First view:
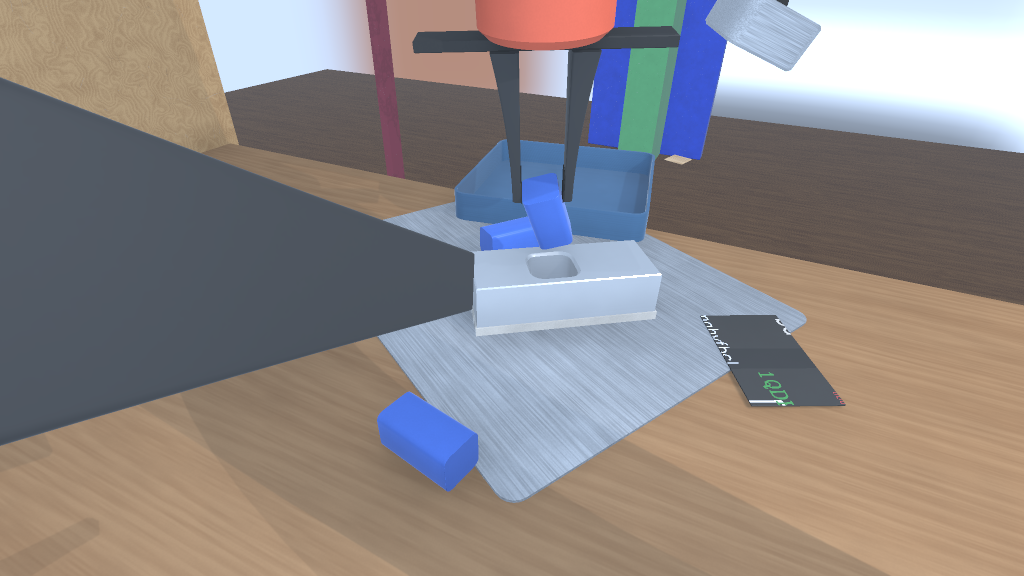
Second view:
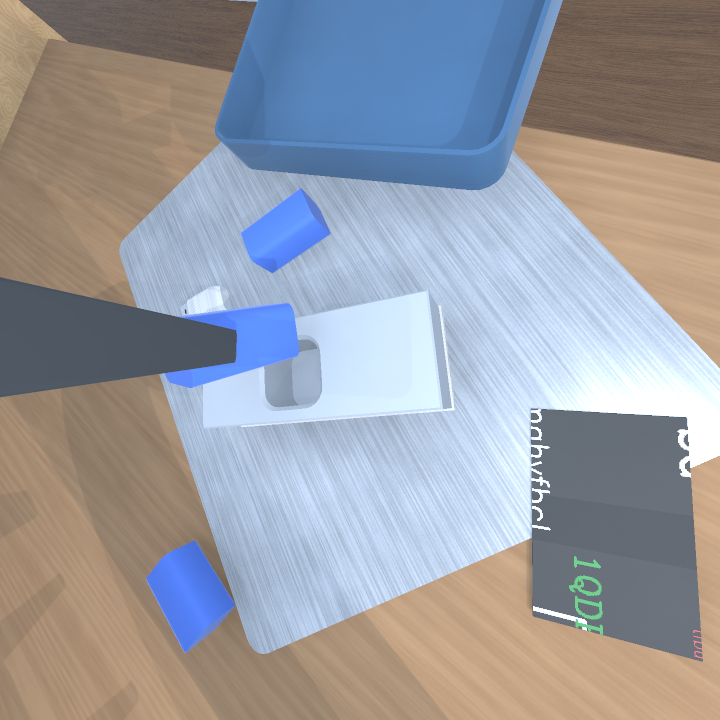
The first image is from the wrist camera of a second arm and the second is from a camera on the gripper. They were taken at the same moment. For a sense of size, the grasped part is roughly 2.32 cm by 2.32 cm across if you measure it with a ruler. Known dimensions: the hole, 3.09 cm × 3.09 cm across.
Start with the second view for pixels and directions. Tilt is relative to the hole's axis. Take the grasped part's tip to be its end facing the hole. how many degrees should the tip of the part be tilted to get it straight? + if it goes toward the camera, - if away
-15°
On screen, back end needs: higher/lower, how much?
Higher, 23°
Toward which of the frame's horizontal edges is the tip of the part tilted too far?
Toward the top edge
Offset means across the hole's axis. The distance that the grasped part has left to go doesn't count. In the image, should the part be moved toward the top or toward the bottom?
Bottom
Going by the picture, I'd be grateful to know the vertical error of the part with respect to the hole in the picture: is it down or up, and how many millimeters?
Up, 18 mm
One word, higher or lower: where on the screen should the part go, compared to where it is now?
lower
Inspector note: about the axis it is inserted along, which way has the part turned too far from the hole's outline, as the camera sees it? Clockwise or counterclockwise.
clockwise
